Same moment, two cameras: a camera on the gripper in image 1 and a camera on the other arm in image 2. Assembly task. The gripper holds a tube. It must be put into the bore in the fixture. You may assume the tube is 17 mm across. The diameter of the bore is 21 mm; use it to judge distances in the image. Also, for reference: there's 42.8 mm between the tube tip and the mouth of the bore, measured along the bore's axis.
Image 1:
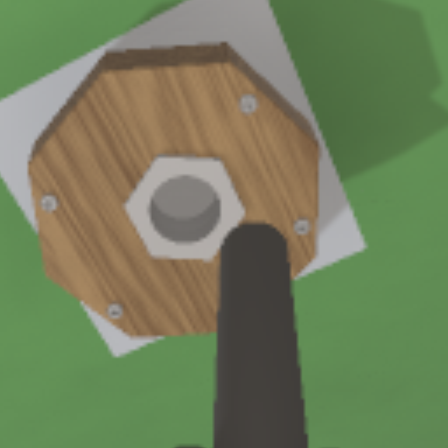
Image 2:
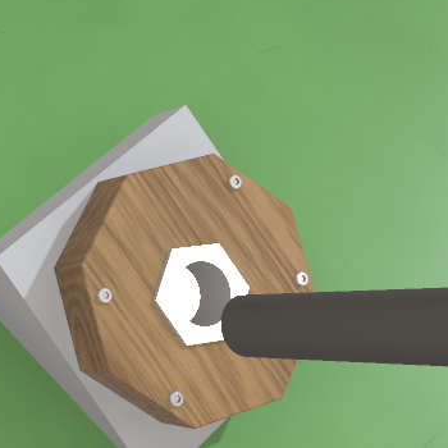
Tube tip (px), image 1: (254, 253)
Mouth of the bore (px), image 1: (185, 210)
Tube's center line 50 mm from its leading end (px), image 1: (257, 359)
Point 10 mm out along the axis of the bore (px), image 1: (186, 224)
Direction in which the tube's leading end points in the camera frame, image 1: [0.06, -0.59, 0.80]
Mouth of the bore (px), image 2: (203, 293)
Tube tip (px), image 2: (245, 325)
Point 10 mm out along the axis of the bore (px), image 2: (221, 293)
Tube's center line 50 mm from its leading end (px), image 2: (385, 326)
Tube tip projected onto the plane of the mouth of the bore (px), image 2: (165, 324)
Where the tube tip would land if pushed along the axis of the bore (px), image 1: (241, 187)
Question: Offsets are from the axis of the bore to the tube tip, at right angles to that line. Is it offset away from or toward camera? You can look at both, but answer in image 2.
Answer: Toward
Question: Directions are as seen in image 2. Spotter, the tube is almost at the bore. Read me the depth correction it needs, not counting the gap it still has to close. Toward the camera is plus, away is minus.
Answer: -15 mm
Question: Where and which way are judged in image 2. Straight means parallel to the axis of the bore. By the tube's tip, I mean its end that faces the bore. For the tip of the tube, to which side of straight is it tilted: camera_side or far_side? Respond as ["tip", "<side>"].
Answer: ["tip", "camera_side"]
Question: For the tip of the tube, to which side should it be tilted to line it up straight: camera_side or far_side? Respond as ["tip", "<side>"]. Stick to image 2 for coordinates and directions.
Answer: ["tip", "far_side"]
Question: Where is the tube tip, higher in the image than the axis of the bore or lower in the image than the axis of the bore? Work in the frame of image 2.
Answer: Lower
